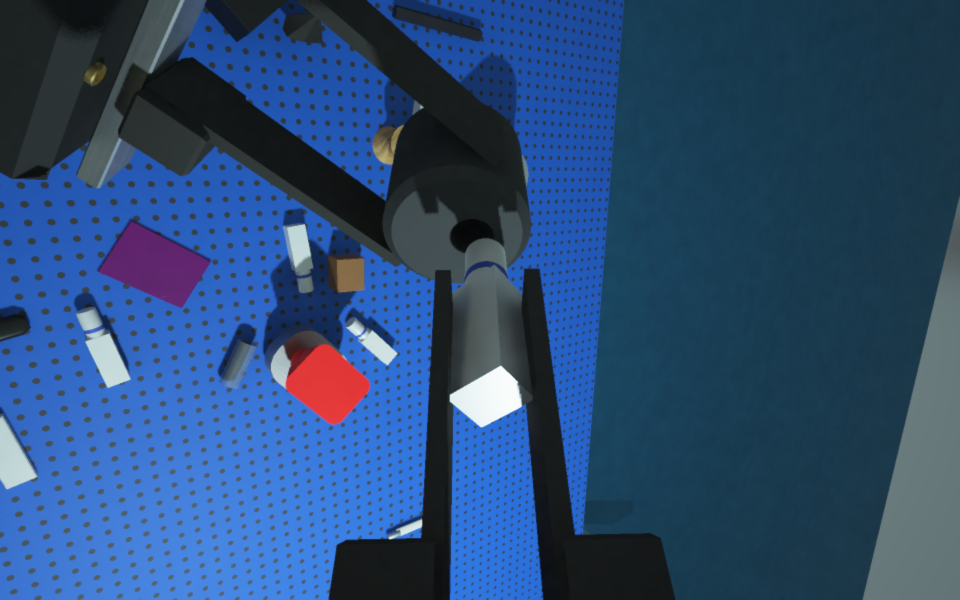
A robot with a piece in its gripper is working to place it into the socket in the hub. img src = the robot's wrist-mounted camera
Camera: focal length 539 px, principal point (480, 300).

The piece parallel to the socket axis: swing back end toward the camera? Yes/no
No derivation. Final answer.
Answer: no
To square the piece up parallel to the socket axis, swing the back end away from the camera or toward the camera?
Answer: away
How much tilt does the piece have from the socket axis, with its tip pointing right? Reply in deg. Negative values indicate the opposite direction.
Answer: 0.2
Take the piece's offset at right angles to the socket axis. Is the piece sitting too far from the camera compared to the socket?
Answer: Yes
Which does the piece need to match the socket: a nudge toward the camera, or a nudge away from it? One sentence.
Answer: It needs a nudge toward the camera.
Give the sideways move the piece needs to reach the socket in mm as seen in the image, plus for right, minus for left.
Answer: -3.4 mm
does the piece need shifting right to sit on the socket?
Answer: no
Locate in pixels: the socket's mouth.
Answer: (471, 237)
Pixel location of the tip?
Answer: (485, 255)
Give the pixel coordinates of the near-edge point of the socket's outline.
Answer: (471, 219)
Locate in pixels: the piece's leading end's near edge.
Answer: (485, 238)
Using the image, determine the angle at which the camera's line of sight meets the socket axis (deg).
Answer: 38.6°
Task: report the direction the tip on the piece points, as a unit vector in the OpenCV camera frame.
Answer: [-0.01, -0.60, 0.80]
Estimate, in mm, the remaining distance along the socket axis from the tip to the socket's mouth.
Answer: 2.2 mm
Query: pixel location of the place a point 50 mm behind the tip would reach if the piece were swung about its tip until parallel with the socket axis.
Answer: (491, 421)
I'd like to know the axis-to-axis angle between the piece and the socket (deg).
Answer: 8.5°
